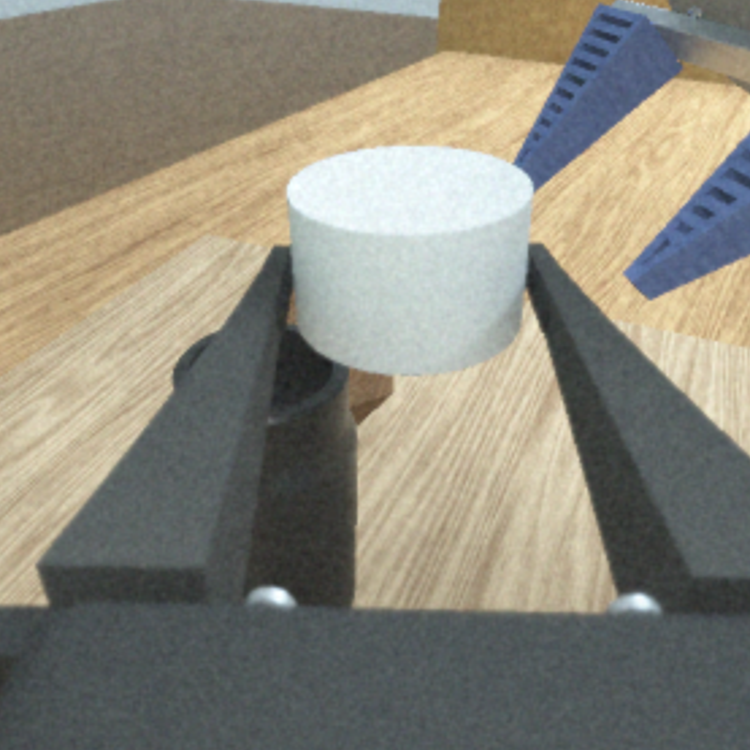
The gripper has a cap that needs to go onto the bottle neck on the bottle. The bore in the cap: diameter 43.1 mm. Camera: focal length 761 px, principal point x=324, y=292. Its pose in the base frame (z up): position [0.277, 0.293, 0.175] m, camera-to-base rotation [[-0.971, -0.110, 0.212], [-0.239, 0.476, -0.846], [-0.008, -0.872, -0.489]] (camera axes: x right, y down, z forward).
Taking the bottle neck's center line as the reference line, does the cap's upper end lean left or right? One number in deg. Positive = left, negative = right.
2
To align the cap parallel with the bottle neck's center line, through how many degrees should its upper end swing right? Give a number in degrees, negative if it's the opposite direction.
2
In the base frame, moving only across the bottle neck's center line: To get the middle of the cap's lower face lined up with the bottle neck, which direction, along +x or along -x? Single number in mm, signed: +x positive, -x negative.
34.7
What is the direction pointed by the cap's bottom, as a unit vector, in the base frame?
[-0.04, 0.00, -1.00]
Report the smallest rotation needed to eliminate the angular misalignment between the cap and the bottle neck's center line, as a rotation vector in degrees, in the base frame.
[0, -2, 0]
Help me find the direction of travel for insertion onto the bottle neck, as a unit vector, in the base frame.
[0.00, 0.00, -1.00]
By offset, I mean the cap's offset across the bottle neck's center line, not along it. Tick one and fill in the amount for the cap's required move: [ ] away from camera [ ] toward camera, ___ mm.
Away from camera, 12.3 mm
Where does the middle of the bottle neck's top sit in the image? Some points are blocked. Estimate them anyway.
x=261, y=365
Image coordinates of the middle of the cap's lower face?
x=407, y=312
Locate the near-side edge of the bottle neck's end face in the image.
x=254, y=419
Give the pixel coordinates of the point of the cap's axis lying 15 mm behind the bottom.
x=407, y=248
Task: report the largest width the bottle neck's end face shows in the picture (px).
170
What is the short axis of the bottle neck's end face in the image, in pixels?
97
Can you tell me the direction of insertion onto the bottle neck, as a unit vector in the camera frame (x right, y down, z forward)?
[0.01, 0.87, 0.49]
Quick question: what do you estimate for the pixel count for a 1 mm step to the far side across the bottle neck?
2.4
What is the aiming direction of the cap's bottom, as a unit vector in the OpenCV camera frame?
[0.05, 0.88, 0.48]
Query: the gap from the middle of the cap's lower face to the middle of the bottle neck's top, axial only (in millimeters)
21.8
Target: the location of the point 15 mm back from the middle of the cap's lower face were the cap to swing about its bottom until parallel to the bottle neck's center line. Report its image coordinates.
x=410, y=248
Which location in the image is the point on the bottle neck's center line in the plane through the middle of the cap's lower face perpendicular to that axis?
x=256, y=285
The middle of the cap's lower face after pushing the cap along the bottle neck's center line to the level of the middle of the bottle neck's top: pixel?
x=403, y=396
